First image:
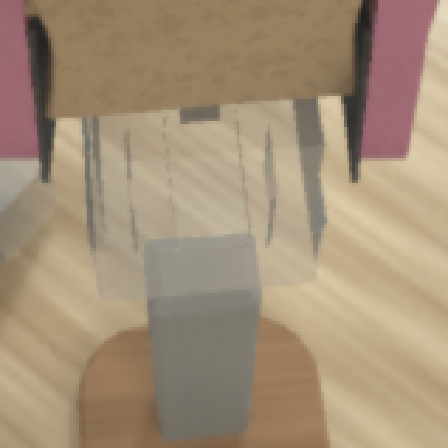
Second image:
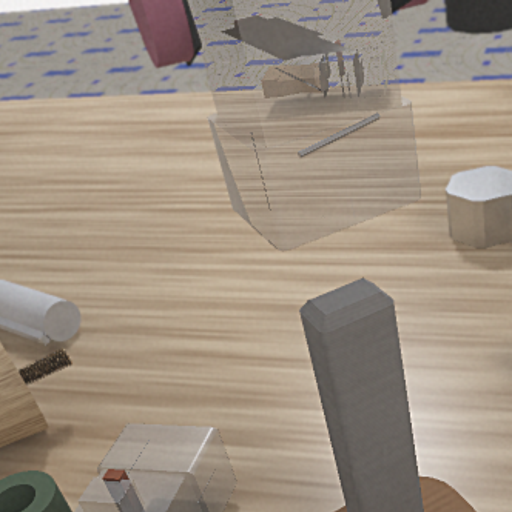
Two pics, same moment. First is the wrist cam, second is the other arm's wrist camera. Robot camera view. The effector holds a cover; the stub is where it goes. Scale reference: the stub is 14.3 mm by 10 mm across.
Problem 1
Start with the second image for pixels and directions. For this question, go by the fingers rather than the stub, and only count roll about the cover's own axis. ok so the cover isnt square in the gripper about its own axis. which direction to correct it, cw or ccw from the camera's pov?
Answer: cw
